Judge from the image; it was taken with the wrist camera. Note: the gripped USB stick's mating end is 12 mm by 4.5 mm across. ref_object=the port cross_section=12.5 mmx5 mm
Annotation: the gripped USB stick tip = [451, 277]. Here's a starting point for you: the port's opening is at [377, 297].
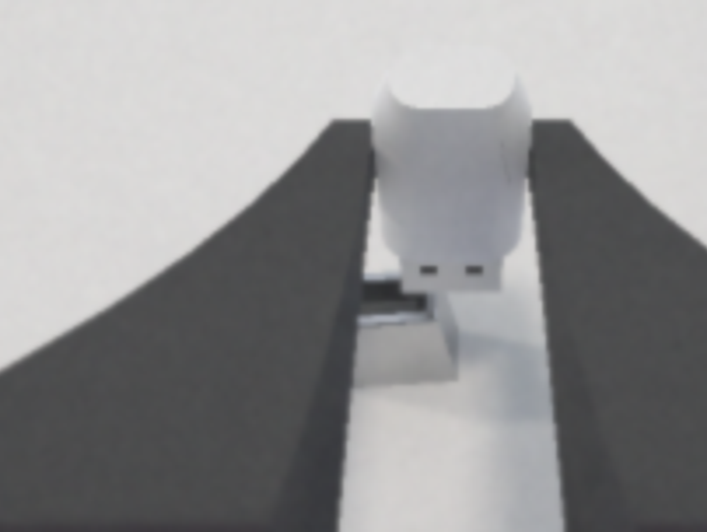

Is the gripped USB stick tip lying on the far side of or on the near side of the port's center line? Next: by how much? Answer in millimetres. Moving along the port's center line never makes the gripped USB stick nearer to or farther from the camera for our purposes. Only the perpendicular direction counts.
3.2 mm to the near side

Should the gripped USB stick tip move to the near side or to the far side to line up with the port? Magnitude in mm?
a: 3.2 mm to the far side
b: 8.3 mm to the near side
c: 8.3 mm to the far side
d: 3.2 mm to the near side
a

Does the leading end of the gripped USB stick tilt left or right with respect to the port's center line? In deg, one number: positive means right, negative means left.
-8

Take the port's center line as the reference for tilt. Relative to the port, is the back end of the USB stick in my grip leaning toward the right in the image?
Yes

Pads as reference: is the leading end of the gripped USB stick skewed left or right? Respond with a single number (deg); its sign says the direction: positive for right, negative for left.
0

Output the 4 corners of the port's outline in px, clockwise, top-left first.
[329, 283], [427, 276], [427, 312], [327, 319]

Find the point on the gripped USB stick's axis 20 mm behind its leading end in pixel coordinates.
[451, 187]

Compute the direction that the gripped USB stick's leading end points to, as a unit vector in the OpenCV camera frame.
[0.00, 0.58, 0.82]

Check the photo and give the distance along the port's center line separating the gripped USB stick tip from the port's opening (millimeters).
3.9

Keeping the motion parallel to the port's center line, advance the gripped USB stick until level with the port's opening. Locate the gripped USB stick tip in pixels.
[456, 292]

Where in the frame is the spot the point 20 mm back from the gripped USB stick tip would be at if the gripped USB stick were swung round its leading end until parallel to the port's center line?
[423, 190]

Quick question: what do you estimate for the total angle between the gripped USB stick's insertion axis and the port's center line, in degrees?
9
